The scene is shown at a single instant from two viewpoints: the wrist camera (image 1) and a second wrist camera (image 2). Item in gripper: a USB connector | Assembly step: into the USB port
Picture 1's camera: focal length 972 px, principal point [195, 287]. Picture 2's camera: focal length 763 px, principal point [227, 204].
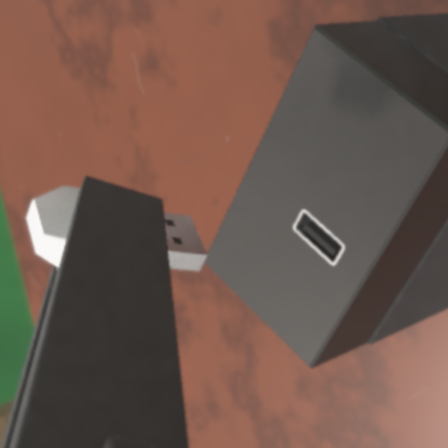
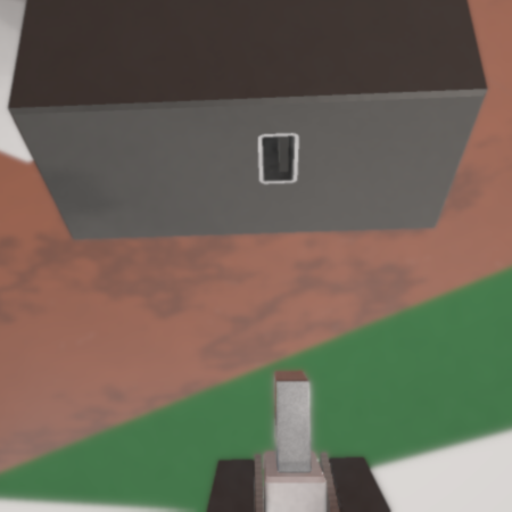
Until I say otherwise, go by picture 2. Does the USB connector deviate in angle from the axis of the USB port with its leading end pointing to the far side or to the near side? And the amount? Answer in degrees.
24° to the near side

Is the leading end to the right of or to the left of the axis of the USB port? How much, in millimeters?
0.2 mm right

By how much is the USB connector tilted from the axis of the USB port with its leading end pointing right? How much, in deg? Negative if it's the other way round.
2

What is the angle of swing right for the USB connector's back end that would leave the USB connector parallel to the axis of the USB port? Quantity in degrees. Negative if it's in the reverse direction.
2

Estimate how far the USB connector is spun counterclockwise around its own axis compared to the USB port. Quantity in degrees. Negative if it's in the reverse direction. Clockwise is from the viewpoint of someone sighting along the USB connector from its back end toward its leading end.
-1

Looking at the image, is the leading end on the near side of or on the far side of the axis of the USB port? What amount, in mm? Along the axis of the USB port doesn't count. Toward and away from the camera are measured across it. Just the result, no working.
8.1 mm to the far side

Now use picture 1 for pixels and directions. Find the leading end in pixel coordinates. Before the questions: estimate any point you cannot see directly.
[195, 243]

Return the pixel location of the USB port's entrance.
[318, 237]

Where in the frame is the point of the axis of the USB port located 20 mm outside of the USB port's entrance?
[258, 255]

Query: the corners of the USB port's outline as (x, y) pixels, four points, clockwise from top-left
[303, 211], [343, 246], [333, 263], [294, 228]

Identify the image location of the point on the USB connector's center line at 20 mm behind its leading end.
[101, 233]

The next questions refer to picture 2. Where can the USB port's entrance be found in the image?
[278, 159]

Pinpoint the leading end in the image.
[290, 374]

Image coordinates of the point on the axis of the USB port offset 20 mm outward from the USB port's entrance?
[284, 280]

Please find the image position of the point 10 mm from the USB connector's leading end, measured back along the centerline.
[291, 447]

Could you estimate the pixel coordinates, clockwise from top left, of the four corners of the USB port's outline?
[261, 136], [295, 135], [293, 180], [262, 181]

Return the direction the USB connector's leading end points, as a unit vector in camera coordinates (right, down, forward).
[-0.01, -0.99, 0.11]

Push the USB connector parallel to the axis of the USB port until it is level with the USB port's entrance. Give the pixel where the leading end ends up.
[281, 187]

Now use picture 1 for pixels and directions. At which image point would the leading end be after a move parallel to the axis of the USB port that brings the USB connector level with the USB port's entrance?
[292, 216]

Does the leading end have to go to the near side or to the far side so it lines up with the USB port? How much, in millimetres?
5.4 mm to the near side
